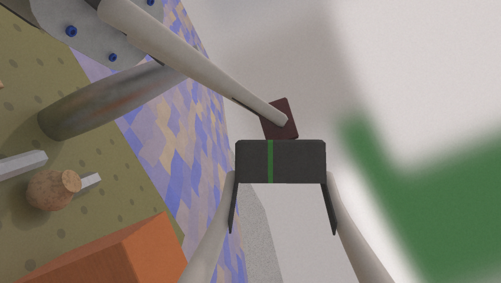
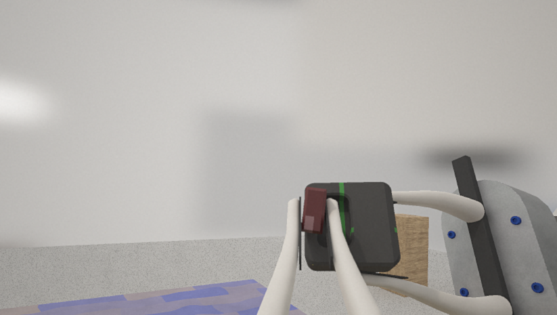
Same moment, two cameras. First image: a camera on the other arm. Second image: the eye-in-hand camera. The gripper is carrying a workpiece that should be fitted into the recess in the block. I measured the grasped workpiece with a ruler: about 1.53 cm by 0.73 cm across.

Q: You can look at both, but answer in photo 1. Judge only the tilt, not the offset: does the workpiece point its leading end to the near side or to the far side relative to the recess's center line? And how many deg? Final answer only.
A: 5° to the far side

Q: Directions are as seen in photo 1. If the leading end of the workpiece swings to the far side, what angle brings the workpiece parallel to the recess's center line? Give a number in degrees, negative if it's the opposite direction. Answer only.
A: -5

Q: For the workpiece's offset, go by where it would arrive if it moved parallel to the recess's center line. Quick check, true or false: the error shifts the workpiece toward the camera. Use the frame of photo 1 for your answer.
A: False

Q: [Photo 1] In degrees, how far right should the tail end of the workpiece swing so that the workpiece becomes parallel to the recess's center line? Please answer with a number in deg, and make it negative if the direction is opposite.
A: 17

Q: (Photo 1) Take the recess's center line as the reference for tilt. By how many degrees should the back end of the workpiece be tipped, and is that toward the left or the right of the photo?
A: 17°, toward the right.

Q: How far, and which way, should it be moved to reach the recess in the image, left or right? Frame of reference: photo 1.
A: 2.4 mm left

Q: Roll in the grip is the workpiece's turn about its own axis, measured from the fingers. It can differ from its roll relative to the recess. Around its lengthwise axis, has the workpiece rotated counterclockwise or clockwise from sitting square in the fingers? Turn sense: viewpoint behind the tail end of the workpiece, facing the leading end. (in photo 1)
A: Clockwise

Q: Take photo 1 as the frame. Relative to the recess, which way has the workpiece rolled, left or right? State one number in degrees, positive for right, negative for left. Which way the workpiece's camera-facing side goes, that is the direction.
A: -7

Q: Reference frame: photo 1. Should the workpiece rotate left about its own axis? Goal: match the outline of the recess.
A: No
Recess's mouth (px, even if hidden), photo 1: (278,145)
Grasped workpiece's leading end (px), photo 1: (284,142)
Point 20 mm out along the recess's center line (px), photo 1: (278,102)
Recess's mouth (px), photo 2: (333,219)
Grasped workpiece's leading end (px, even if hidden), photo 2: (312,211)
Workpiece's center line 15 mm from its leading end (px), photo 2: (313,210)
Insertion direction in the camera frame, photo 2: [0.13, 0.47, 0.87]
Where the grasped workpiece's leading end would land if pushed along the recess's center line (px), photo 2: (312,213)
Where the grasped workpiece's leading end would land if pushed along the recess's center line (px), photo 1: (284,147)

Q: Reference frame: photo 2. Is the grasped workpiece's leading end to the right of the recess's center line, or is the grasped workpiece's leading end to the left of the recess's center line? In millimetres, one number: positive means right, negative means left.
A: -8.4

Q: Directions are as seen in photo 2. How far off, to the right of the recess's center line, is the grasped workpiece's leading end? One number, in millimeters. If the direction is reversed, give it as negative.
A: -8.4
